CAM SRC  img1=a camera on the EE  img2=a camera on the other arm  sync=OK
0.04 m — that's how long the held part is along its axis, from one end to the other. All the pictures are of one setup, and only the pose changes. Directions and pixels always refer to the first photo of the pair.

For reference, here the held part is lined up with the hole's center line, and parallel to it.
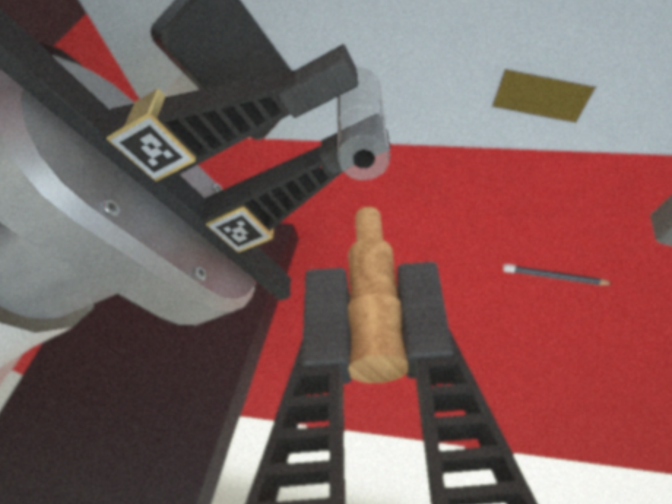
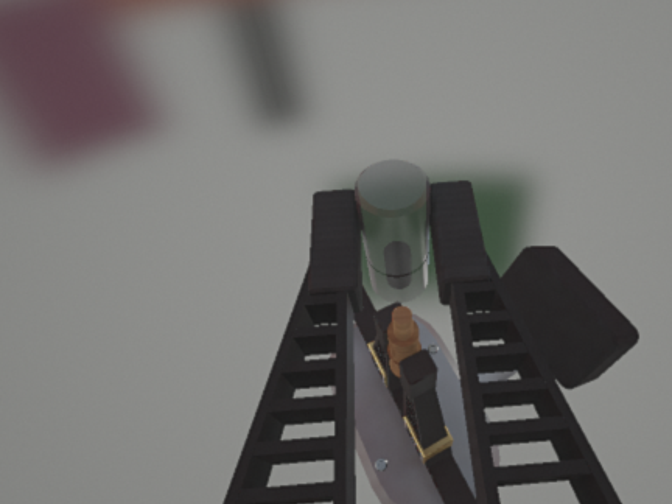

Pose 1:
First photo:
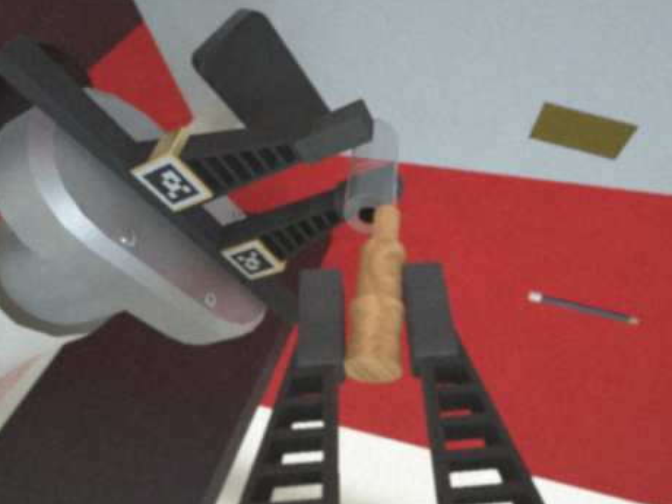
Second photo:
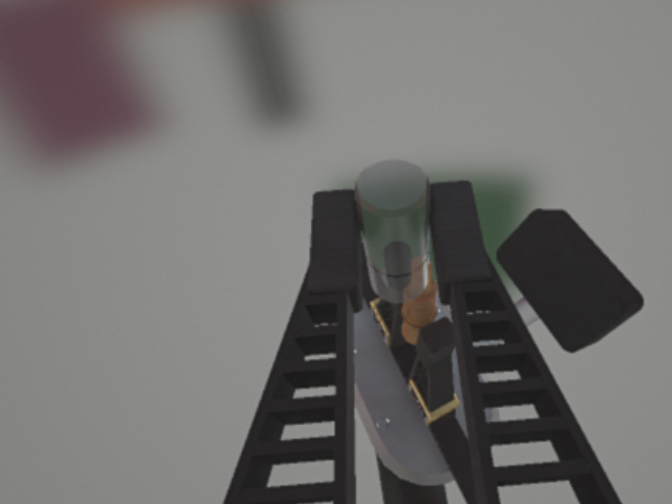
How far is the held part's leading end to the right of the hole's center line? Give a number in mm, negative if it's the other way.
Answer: 5

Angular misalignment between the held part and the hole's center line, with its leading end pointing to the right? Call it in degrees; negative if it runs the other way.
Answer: 2
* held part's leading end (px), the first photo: (387, 213)
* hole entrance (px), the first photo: (369, 215)
